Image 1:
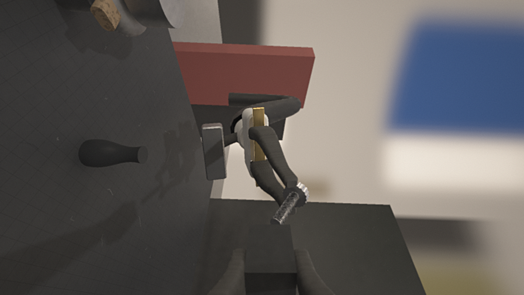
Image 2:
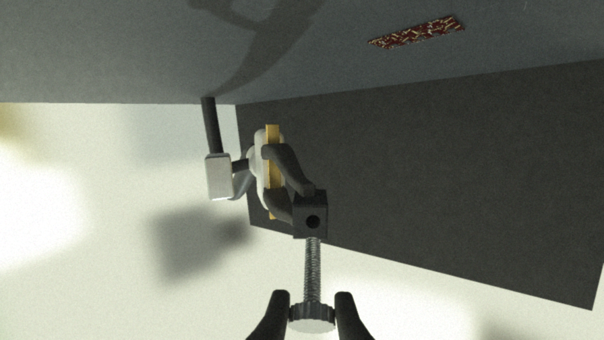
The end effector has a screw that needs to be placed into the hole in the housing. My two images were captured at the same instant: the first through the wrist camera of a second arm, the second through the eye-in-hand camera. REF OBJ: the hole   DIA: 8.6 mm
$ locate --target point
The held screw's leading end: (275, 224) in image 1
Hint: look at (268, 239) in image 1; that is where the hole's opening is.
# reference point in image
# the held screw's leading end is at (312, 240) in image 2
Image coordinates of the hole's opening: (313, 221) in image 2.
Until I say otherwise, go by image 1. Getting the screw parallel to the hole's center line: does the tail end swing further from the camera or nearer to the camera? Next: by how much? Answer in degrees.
0 degrees

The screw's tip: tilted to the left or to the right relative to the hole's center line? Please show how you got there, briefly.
Tip at (275, 224)
30 mm back along its center line: (293, 198)
If it were straight, that would be at (274, 195)
The difference has a component of 18.7 px to the right
At about 1.35 px/mm, that's 18.7 / 1.35 = 13.9 mm
Its tail end leans asin(13.9 / 30) = 28° that way, so its tip points to the left
=> Left
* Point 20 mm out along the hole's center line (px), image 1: (268, 215)
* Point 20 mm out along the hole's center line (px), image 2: (313, 240)
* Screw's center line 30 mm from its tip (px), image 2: (312, 303)
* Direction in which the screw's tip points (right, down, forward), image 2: [0.05, -0.66, 0.75]
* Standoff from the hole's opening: 12.2 mm
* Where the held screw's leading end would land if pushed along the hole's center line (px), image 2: (312, 229)
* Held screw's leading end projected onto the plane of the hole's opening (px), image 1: (276, 239)

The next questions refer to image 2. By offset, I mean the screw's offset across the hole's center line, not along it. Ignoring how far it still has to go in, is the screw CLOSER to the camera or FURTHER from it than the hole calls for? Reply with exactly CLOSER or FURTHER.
FURTHER

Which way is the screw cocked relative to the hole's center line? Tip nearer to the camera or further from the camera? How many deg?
Nearer, 27 degrees
